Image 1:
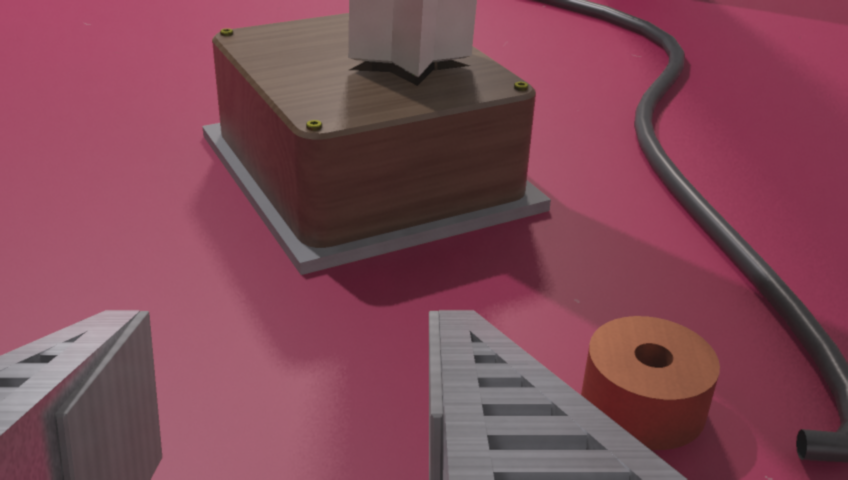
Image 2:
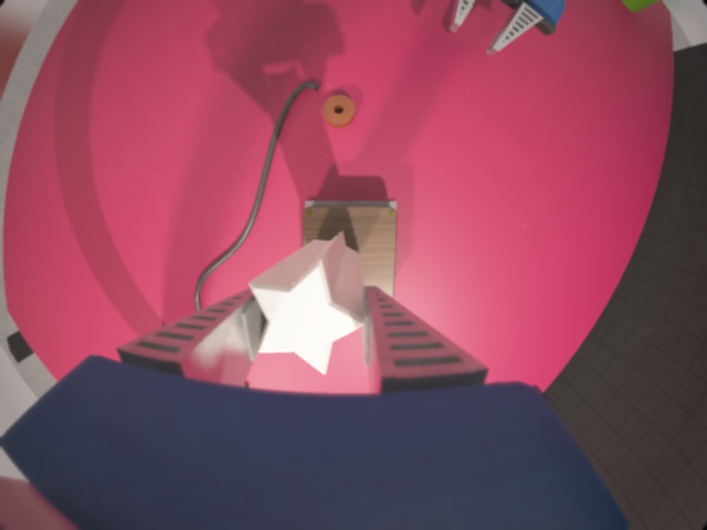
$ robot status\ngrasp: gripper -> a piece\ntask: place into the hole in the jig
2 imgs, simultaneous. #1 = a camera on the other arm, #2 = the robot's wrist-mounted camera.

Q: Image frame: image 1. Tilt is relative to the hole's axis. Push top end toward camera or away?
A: away
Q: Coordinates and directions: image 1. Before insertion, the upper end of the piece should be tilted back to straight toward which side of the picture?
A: Left
